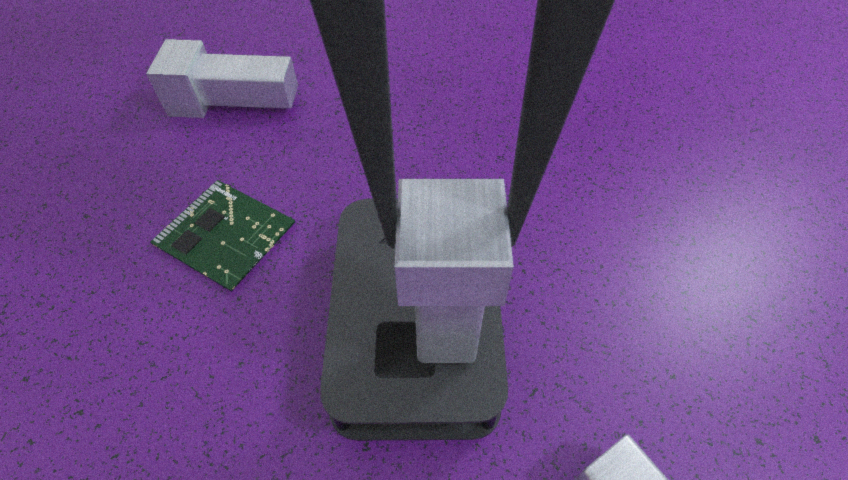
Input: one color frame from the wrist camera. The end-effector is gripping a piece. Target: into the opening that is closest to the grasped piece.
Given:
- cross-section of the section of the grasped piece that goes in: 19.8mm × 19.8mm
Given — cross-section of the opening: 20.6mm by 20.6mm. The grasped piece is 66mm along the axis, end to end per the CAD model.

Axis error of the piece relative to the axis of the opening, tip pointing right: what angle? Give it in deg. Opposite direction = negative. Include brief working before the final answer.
Tip at [446, 336]
50 mm back along its center line: [450, 254]
If it were straight, that would be at [451, 257]
The difference has a component of 0.8 px left
At about 3.7 px/mm, that's 0.8 / 3.7 = 0.2 mm
Its back end leans asin(0.2 / 50) = 0° that way
So: 0
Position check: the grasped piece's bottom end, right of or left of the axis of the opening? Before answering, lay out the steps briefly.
Tip at [446, 336], opening at [405, 348]
Gap along the axis ≈ 2.4 mm
Pushed straight in, it lands at [446, 339]
Its miss has a component of 40.9 px right
Scale that way ≈ 2.89 px/mm
Offset = 40.9 / 2.89 = 14.2 mm
So: right
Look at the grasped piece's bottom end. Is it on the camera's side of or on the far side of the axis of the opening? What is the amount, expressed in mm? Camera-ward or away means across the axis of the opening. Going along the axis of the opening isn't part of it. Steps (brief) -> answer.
Tip at [446, 336], opening at [405, 348]
Gap along the axis ≈ 2.4 mm
Pushed straight in, it lands at [446, 339]
Its miss has a component of 9.3 px away from the camera
Scale that way ≈ 2.7 px/mm
Offset = 9.3 / 2.7 = 3.4 mm
So: 3.4 mm to the far side
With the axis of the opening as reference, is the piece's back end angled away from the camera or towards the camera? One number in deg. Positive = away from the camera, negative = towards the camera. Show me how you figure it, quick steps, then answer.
Tip at [446, 336]
50 mm back along its center line: [450, 254]
If it were straight, that would be at [451, 257]
The difference has a component of 2.9 px away from the camera
At about 3.11 px/mm, that's 2.9 / 3.11 = 0.9 mm
Its back end leans asin(0.9 / 50) = 1° that way, so its tip points towards the camera
So: 1
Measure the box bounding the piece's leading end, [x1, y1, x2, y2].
[418, 311, 475, 362]
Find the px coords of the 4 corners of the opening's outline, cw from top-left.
[376, 321], [434, 321], [435, 377], [373, 378]
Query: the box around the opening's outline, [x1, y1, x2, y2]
[373, 321, 435, 378]
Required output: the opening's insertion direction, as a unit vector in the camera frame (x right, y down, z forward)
[0.00, 0.59, 0.81]
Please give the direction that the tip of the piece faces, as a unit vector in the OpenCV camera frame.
[0.00, 0.60, 0.80]
